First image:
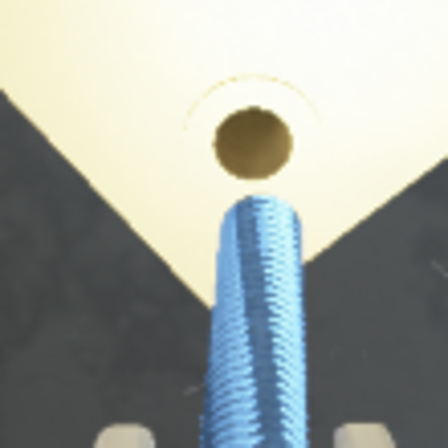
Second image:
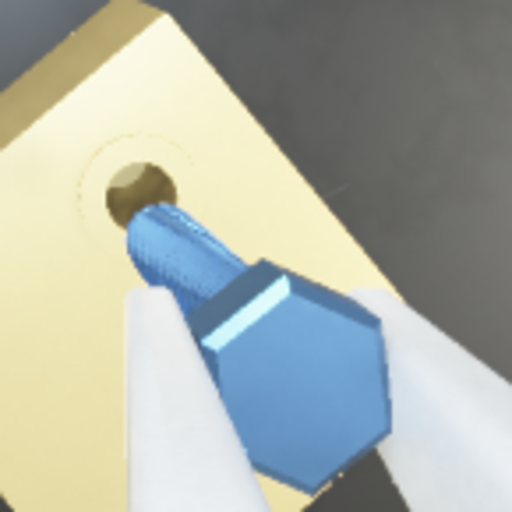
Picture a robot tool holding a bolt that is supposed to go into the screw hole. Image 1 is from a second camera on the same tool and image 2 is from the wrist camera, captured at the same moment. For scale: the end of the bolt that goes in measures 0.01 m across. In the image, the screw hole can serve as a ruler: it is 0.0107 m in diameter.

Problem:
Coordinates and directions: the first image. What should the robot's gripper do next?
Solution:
Tilt the bolt's rear end 3° right, pivoting on its tip. Shift the bolt 0.6 mm to the far side. Then slide it straight in.
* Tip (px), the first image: (261, 229)
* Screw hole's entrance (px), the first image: (253, 144)
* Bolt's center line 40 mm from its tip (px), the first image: (254, 421)
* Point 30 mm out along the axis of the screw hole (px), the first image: (259, 243)
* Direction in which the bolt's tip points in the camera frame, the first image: [0.03, -0.37, 0.93]
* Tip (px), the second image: (162, 241)
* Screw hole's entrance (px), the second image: (141, 198)
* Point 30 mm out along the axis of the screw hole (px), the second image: (167, 240)
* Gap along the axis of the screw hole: 27.5 mm
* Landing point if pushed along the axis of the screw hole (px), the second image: (140, 202)
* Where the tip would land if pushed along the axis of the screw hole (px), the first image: (254, 139)
